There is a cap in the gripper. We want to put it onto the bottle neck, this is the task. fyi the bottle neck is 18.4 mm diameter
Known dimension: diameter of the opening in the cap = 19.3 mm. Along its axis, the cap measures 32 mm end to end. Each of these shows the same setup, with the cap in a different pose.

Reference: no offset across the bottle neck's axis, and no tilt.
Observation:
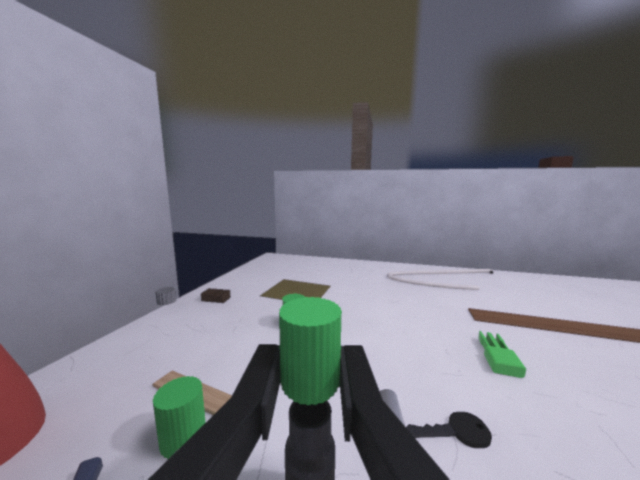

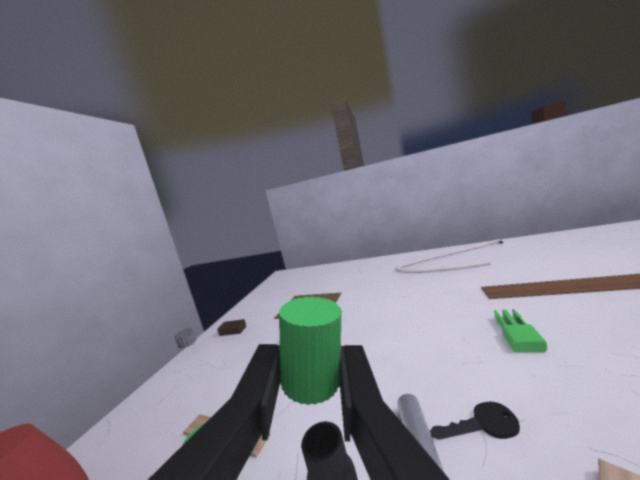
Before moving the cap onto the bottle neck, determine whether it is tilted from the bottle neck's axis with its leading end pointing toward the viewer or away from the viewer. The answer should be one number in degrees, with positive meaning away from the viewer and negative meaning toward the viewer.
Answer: 4
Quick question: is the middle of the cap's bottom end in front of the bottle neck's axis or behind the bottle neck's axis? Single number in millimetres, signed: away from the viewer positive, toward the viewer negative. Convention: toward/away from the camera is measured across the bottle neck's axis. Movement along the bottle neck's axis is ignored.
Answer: 0
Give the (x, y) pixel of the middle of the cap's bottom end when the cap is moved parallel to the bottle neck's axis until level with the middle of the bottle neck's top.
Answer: (325, 437)

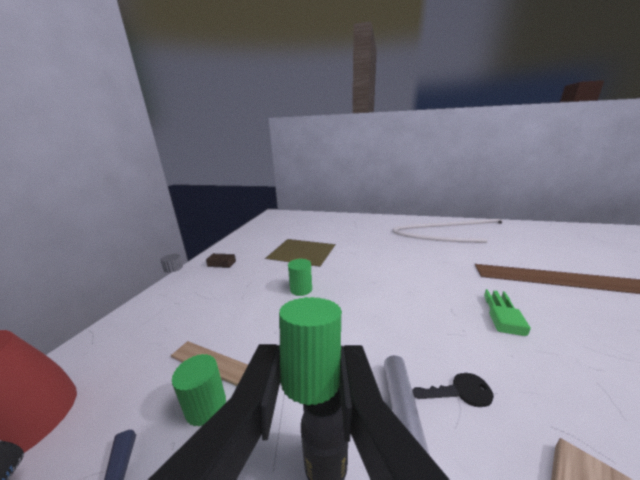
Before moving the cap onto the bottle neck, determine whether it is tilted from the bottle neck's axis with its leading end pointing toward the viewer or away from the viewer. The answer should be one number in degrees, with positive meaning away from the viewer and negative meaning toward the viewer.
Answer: -12
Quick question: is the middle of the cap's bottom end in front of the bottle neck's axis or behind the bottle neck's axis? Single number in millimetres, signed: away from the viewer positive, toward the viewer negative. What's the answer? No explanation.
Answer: -1
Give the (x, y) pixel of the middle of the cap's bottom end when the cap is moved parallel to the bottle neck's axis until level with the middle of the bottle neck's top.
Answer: (311, 398)

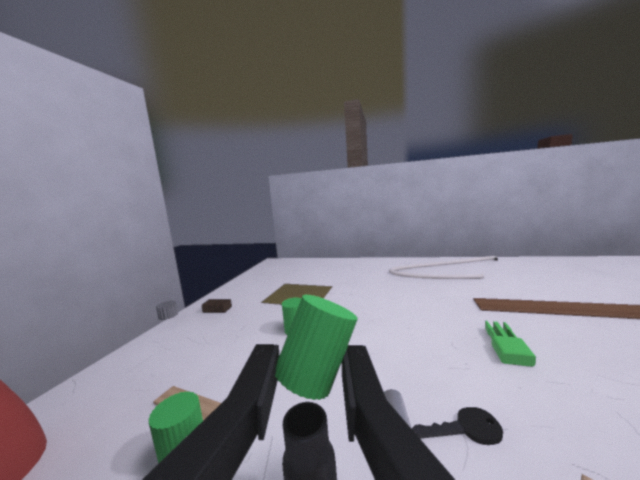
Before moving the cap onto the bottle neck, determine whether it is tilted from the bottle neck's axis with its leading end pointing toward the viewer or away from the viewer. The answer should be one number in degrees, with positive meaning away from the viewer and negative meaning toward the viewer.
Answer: -9
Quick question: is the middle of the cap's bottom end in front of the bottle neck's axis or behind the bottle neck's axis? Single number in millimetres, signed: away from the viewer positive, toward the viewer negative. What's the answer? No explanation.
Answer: 3
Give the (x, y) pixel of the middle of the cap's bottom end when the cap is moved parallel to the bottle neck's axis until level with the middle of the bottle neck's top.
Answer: (305, 412)

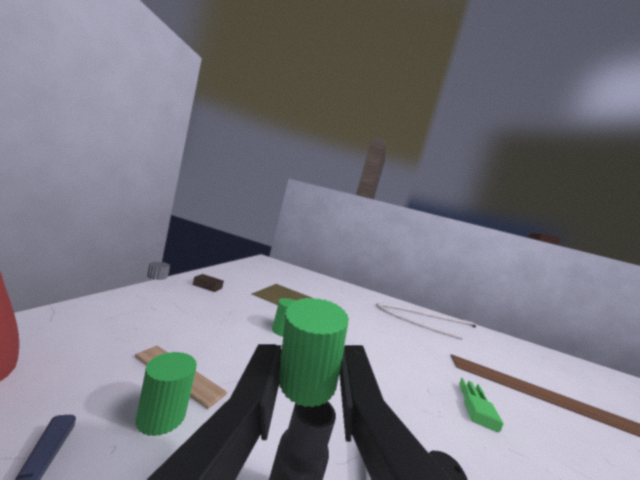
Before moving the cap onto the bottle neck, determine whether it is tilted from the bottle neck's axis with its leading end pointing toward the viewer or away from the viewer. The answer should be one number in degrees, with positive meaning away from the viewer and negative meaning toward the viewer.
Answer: 10
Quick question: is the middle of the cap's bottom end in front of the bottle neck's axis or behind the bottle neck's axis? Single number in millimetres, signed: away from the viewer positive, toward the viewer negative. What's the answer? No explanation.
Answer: -1
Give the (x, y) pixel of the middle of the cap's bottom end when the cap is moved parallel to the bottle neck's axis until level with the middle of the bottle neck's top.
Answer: (300, 406)

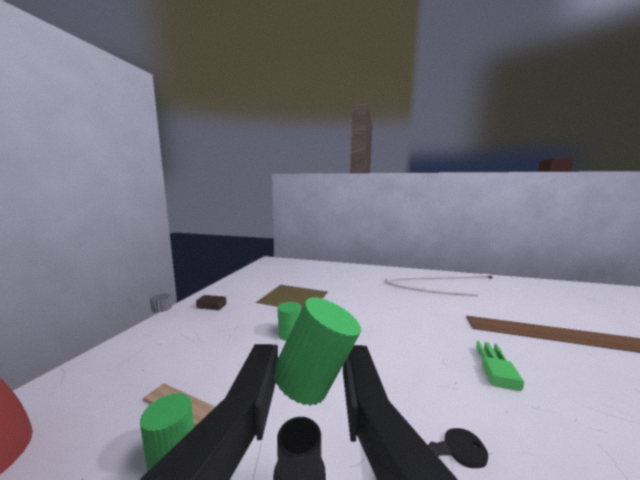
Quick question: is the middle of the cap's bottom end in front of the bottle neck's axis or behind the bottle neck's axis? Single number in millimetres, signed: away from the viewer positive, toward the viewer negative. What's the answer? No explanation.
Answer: 5
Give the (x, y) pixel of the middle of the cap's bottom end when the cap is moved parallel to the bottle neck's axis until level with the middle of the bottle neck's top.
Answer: (300, 424)

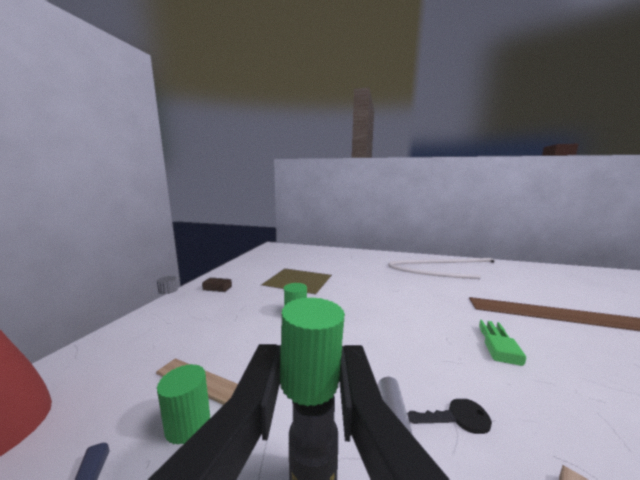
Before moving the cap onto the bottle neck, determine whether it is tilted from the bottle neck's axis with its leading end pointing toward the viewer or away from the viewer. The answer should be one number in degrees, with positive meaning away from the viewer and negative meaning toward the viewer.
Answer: 0
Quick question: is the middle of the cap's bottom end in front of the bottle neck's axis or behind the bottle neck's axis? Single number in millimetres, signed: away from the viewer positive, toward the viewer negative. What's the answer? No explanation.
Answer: -1
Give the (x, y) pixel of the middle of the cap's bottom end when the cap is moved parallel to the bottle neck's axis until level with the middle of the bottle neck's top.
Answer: (309, 399)

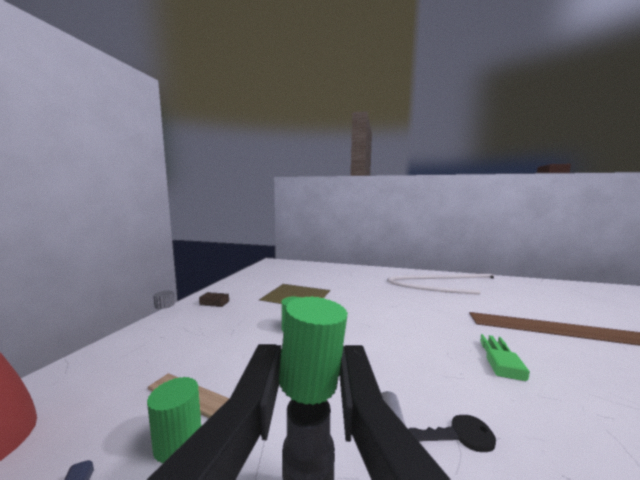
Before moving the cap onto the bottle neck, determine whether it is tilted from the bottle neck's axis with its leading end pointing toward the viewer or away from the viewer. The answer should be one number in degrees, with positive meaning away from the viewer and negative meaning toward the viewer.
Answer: 0
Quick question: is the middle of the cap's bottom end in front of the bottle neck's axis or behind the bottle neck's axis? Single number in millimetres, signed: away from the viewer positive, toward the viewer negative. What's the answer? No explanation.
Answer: 2
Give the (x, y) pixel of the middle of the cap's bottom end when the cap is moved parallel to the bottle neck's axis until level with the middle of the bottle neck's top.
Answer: (308, 404)
